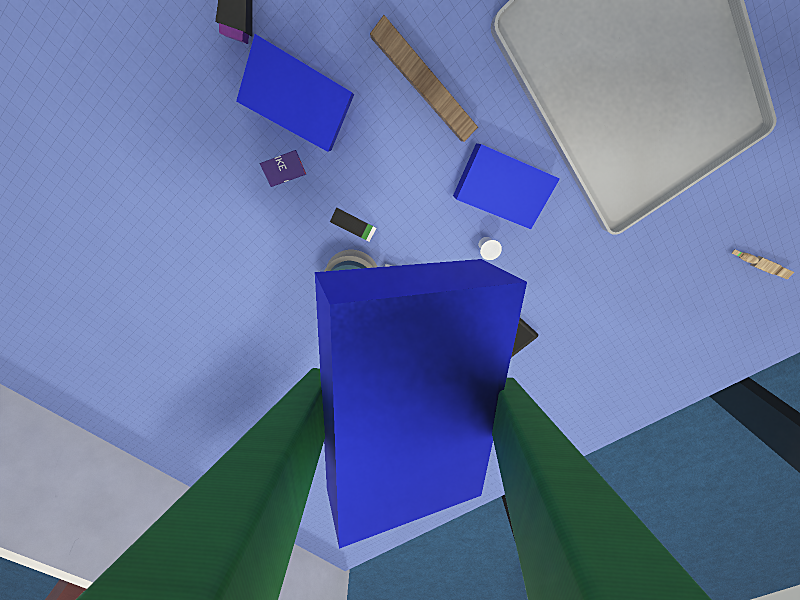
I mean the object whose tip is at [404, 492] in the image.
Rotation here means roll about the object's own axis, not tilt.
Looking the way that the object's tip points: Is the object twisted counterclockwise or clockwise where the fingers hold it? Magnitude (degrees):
counterclockwise, 25°
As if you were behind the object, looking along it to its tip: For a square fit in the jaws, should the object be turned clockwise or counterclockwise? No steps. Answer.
clockwise
